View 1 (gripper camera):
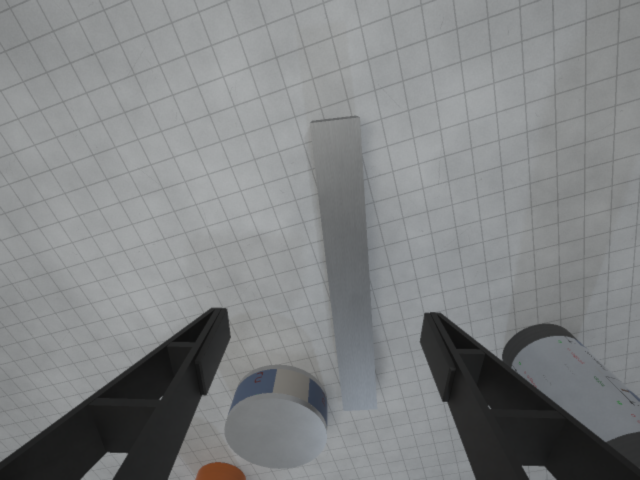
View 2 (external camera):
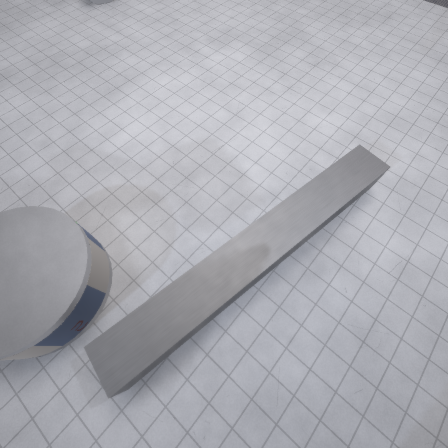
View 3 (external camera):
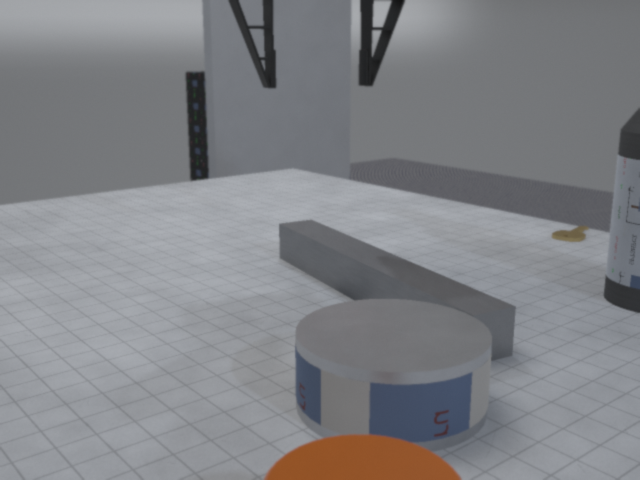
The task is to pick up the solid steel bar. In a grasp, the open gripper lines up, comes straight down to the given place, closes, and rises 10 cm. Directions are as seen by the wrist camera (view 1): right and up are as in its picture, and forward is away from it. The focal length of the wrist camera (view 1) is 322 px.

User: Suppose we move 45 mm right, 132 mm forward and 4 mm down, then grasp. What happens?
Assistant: A finger hits the solid steel bar on the way in.

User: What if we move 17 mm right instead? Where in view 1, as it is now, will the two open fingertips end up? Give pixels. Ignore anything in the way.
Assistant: (282, 322) and (475, 327)

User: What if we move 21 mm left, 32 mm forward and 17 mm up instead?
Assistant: (201, 262) and (347, 265)

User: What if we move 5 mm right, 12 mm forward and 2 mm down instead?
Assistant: (252, 319) and (425, 322)

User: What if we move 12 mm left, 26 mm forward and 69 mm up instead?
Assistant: (218, 135) and (371, 136)

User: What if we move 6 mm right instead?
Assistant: (249, 322) and (441, 327)

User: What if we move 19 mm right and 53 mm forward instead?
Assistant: (298, 294) and (426, 297)

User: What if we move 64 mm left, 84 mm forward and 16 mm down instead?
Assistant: (161, 313) and (266, 316)
